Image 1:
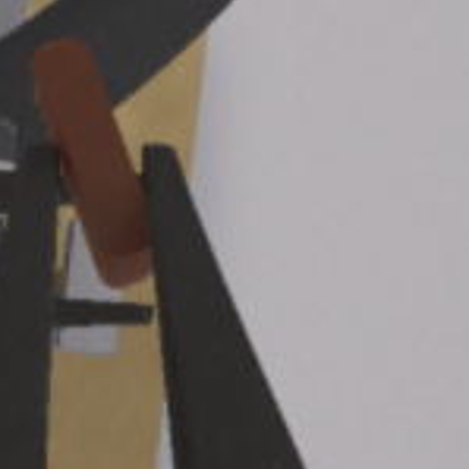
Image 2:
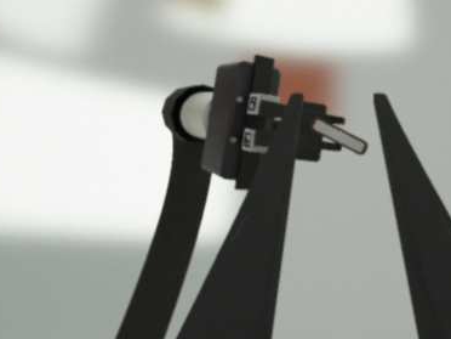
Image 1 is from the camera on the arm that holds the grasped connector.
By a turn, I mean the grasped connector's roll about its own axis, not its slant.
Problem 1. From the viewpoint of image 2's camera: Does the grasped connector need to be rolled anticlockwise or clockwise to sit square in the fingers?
Anticlockwise
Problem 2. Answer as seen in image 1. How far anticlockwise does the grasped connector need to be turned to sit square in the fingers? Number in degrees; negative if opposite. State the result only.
-19
